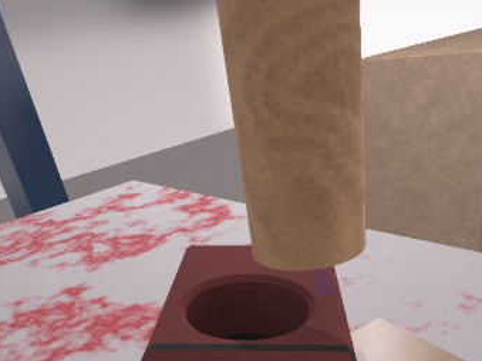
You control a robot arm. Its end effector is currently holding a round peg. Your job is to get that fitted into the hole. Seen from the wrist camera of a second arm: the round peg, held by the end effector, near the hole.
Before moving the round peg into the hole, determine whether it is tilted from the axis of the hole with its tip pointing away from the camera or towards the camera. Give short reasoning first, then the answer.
If it were straight, the round peg would be seen about 68° from end-on
It's seen about 70° from end-on
Its tail end leans 70 - 68 = 2° away from the camera, so its tip points towards the camera
Answer: Towards

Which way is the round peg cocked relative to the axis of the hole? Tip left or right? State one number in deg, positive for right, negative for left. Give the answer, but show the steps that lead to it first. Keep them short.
Tip at x=308, y=247
30 mm back along its center line: x=293, y=71
If it were straight, that would be at x=317, y=70
The difference has a component of 23.6 px left
At about 6.26 px/mm, that's 23.6 / 6.26 = 3.8 mm
Its tail end leans asin(3.8 / 30) = 7° that way, so its tip points right
Answer: +7

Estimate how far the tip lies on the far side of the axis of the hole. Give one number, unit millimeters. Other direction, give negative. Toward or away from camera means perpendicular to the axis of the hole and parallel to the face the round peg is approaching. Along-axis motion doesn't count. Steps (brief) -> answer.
Tip at x=308, y=247, hole at x=247, y=303
Gap along the axis ≈ 10.9 mm
Pushed straight in, it lands at x=306, y=298
Its miss has a component of 5.9 px away from the camera
Scale that way ≈ 2.36 px/mm
Offset = 5.9 / 2.36 = 2.5 mm
Answer: +2.5
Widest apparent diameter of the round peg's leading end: 113 px
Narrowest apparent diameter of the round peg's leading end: 40 px
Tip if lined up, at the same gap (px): x=246, y=252
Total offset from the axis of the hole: 12.1 mm
